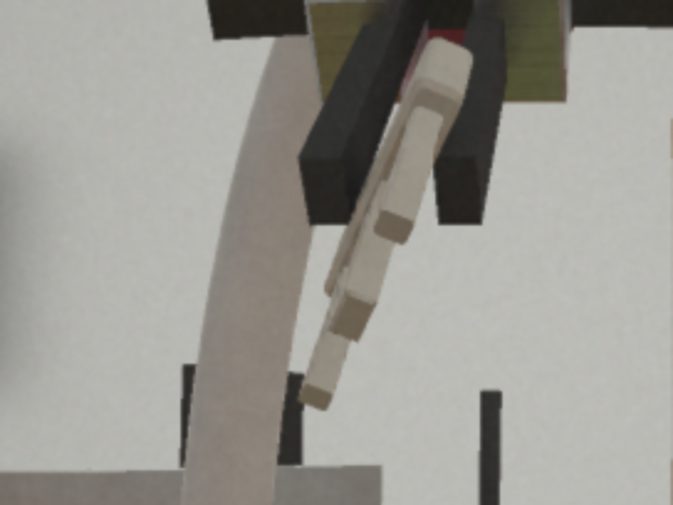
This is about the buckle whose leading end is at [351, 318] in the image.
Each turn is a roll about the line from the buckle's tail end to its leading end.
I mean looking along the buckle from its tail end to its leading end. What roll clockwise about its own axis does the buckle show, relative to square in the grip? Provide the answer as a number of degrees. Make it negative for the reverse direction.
-27
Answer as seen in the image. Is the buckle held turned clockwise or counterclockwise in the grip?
clockwise
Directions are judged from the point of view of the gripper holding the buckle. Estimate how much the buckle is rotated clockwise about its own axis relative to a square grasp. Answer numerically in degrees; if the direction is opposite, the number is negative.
-27
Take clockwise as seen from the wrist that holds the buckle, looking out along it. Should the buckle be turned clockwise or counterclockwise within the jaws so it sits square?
clockwise
